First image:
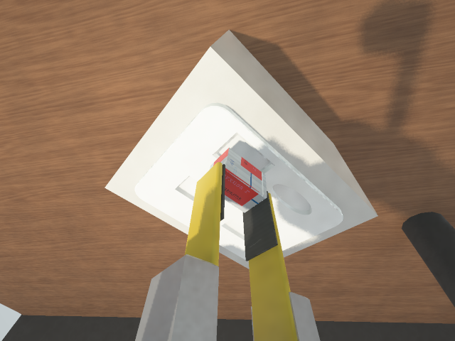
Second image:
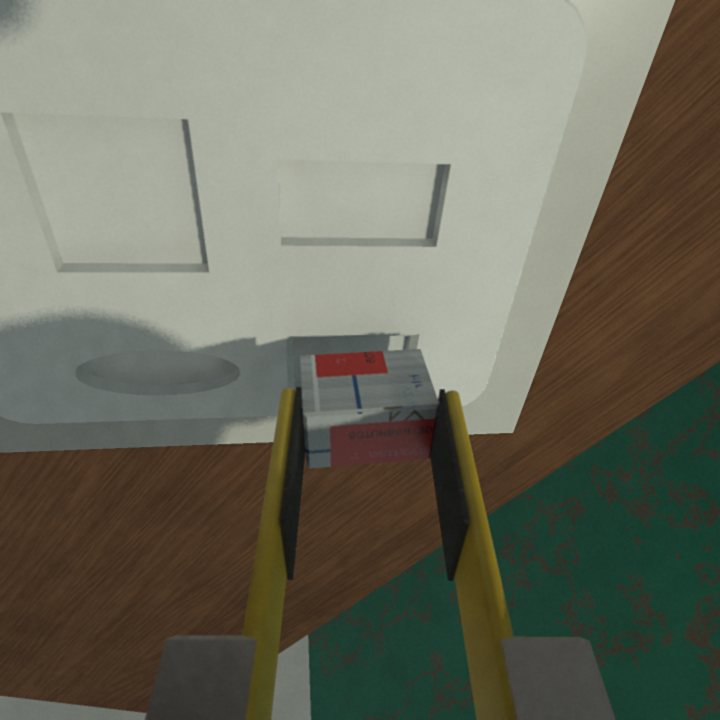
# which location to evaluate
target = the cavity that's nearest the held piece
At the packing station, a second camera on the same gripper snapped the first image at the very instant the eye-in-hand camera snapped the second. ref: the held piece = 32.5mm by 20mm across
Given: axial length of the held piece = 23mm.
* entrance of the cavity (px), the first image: x=243, y=160
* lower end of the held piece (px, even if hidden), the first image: x=238, y=169
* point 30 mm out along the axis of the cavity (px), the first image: x=242, y=189
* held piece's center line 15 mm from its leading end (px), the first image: x=236, y=184
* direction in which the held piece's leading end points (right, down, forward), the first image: [0.09, -0.60, 0.80]
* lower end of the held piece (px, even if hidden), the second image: x=359, y=378
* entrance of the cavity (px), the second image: x=351, y=369
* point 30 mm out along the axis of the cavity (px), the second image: x=362, y=445
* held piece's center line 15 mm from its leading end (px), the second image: x=366, y=416
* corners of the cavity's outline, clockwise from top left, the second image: x=293, y=341, x=411, y=339, x=403, y=394, x=294, y=397
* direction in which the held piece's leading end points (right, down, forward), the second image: [-0.12, -0.63, 0.76]
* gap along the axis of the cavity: 8.5 mm
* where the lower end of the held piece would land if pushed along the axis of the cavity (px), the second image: x=356, y=359
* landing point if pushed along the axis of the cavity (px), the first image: x=238, y=162
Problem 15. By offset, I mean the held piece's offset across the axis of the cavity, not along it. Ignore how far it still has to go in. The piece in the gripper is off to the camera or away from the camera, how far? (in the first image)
Away from the camera, 2.0 mm.
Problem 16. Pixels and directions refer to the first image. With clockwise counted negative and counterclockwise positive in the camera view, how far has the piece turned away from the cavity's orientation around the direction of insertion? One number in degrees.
+2.4°
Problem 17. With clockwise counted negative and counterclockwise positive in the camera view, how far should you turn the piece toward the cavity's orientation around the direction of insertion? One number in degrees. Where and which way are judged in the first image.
-2.4°
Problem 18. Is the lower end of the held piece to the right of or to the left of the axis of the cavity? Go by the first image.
left
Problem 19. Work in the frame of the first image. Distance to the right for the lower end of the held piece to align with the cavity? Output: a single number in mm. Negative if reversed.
3.6
